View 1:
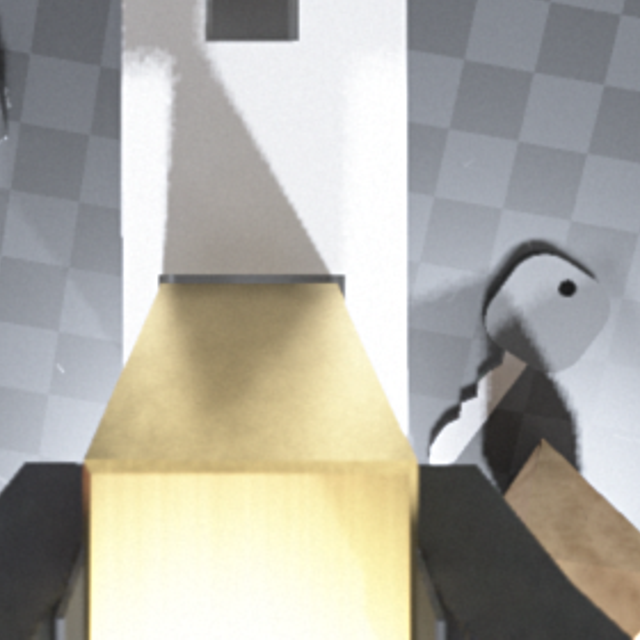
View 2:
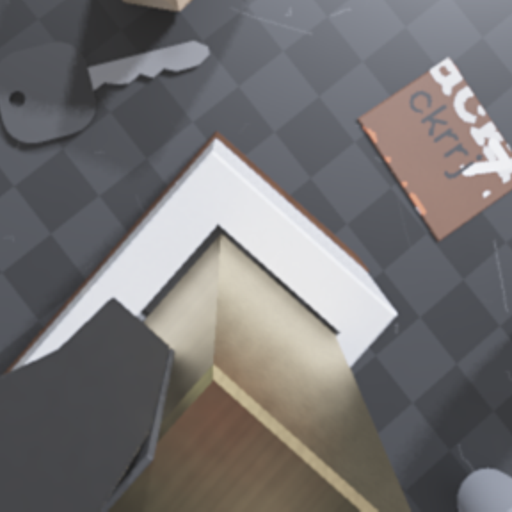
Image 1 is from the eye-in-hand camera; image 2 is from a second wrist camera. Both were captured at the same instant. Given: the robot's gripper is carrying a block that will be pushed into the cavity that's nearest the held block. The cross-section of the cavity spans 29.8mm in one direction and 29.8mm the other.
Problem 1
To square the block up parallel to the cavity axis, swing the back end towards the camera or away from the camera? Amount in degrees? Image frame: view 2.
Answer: 0.1 degrees away
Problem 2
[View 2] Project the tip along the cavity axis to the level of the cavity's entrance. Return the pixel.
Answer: (227, 340)
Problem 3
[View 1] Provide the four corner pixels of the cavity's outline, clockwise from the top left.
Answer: (157, 274), (346, 274), (346, 463), (158, 462)
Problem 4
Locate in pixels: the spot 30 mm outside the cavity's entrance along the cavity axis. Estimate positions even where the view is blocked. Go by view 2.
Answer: (224, 407)
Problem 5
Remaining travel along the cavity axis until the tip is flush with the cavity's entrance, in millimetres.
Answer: 0 mm
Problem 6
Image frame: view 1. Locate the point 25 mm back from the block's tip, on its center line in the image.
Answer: (249, 431)
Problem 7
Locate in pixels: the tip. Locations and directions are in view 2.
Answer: (227, 340)
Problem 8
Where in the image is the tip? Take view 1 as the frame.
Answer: (248, 369)
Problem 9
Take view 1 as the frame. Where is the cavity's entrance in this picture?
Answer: (252, 368)
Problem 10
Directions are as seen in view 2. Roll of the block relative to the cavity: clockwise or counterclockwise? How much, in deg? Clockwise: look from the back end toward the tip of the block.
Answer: 0.0 degrees
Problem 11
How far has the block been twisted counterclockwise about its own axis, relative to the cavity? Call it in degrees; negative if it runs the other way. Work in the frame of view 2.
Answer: 0.0
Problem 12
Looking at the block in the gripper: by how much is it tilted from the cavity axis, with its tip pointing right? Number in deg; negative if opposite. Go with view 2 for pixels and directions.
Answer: +0.1
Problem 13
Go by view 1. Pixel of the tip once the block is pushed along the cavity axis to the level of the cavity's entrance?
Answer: (248, 369)
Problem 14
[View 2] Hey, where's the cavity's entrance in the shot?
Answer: (225, 338)
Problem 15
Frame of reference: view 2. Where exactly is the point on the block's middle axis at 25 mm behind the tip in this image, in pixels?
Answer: (227, 396)
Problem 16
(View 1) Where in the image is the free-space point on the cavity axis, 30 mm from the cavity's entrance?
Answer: (253, 446)
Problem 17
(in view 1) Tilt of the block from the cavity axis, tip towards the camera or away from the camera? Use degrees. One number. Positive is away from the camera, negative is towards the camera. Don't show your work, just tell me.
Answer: 0.0
